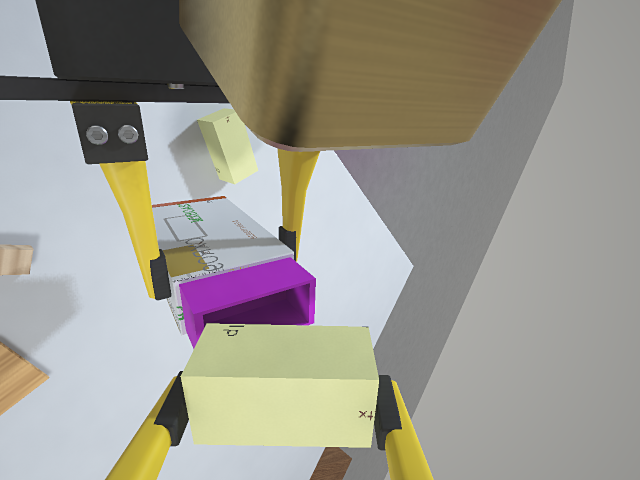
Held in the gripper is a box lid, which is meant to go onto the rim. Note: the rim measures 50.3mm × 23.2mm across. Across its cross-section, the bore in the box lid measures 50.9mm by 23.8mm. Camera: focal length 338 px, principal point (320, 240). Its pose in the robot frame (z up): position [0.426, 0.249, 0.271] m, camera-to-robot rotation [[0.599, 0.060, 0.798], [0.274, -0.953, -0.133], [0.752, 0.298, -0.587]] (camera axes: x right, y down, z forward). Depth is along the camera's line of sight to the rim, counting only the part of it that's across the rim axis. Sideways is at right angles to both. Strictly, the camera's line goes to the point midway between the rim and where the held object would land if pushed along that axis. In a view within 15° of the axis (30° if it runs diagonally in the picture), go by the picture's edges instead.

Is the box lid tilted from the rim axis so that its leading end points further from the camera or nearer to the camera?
Further
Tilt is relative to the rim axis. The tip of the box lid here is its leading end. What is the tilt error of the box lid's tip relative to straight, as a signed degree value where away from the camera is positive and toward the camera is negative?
+16°
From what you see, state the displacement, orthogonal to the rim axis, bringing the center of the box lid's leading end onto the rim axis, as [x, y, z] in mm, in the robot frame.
[-2.8, 3.2, -0.5]
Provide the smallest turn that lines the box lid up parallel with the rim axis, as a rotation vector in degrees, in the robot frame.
[-12, 31, 0]
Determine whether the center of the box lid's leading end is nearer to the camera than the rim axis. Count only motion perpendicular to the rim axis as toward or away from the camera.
No
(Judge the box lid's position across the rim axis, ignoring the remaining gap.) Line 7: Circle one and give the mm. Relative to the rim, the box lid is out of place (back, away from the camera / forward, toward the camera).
Back, away from the camera, 4.2 mm
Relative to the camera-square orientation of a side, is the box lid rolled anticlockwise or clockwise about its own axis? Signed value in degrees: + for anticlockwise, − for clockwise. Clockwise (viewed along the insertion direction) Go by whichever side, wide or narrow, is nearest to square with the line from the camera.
6
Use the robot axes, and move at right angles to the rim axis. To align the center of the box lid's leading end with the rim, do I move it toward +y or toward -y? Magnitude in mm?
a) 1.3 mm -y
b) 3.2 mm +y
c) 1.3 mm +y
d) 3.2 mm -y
b
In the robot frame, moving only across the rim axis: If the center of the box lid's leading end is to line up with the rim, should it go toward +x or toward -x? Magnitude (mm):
2.8 mm -x
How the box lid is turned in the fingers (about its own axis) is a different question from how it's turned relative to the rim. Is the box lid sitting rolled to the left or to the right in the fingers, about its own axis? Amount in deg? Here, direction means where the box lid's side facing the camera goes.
0 degrees
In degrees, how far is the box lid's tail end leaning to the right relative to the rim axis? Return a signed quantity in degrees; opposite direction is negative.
-29
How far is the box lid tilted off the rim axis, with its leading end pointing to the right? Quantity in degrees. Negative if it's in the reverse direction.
29
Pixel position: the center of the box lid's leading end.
(288, 356)
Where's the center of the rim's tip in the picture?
(261, 319)
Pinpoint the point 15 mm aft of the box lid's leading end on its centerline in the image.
(284, 390)
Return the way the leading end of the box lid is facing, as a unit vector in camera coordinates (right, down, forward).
[0.00, -0.40, 0.91]
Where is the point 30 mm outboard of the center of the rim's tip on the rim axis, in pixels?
(298, 367)
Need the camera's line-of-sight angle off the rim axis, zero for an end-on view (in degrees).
42
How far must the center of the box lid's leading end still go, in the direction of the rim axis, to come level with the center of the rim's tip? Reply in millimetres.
19.9 mm
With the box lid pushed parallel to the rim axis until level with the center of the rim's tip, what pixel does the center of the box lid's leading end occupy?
(265, 326)
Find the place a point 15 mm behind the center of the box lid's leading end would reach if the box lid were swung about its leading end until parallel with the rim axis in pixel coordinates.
(310, 385)
